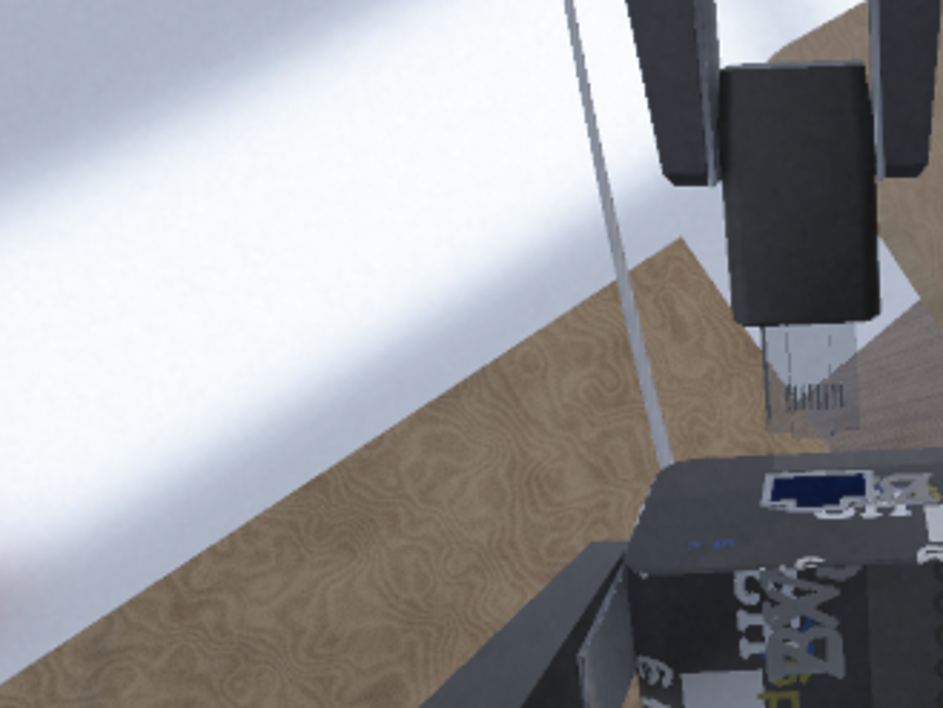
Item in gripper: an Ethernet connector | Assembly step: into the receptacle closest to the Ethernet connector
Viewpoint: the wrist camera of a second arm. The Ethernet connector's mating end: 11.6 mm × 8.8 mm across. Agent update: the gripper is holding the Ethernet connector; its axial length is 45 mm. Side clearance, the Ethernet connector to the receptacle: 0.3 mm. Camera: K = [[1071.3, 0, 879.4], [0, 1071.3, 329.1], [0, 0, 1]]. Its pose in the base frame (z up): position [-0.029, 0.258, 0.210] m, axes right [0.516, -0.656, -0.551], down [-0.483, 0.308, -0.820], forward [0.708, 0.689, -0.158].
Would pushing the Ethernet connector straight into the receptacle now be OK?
Yes. It's lined up and straight, so slide it straight in.

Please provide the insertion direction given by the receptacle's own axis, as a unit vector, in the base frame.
[-0.24, 0.47, -0.85]

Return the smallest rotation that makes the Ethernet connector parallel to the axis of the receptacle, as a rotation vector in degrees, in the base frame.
[0, 0, 0]

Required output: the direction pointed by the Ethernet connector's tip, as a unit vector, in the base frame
[-0.24, 0.47, -0.85]
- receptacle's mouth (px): (818, 487)
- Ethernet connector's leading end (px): (814, 422)
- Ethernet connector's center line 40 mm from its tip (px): (796, 105)
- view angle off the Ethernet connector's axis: 68 degrees
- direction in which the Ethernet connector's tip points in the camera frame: [0.04, 0.96, 0.29]
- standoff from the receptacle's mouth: 9.1 mm
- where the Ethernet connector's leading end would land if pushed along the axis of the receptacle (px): (818, 487)
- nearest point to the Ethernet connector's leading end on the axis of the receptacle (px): (814, 422)
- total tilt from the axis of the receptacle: 0 degrees
